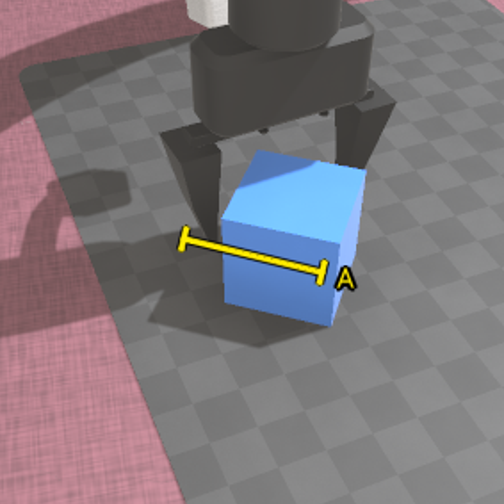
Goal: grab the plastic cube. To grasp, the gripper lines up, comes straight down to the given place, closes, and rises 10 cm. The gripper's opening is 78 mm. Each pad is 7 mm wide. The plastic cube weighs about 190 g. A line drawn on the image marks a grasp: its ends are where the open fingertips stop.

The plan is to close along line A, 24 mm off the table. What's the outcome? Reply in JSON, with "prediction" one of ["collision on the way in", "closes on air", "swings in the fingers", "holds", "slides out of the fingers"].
{"prediction": "collision on the way in"}
